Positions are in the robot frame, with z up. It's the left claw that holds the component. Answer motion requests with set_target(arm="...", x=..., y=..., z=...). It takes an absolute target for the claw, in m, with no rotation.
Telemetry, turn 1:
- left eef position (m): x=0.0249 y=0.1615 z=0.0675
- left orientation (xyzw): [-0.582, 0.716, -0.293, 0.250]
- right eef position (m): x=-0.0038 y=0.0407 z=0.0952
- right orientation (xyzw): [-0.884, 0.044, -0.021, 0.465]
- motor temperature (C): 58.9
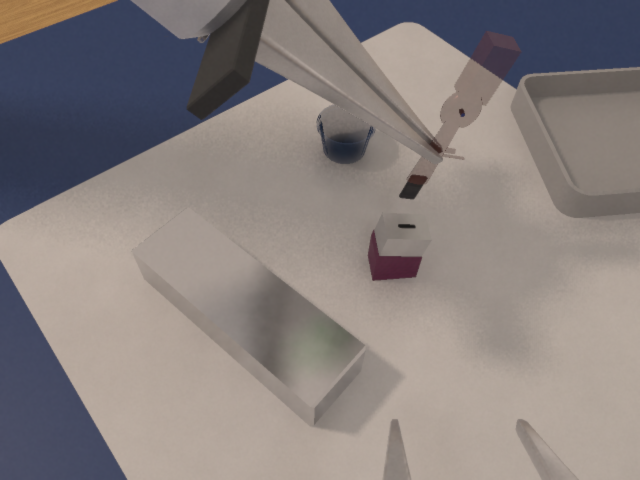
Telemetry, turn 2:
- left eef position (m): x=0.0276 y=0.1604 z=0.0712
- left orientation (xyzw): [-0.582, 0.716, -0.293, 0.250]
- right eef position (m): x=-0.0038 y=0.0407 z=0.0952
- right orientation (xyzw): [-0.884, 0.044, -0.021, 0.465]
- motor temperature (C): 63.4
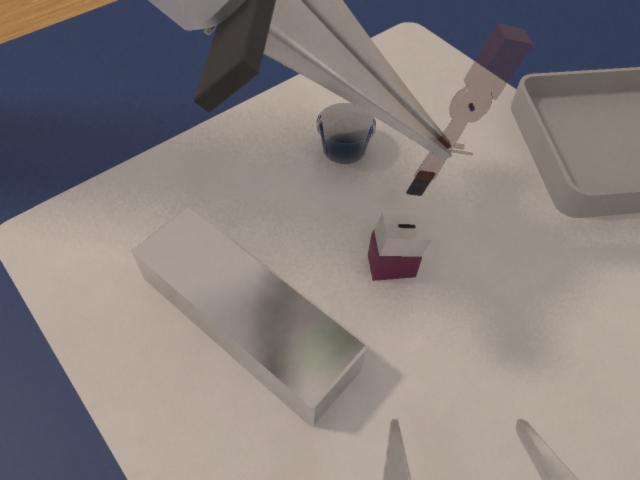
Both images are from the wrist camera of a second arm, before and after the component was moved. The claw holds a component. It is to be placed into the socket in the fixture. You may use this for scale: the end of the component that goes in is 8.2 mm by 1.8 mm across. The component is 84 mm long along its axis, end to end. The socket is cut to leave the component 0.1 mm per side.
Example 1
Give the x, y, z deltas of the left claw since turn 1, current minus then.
x=0.0027 y=-0.0011 z=0.0037
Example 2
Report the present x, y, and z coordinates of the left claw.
x=0.0276 y=0.1604 z=0.0712
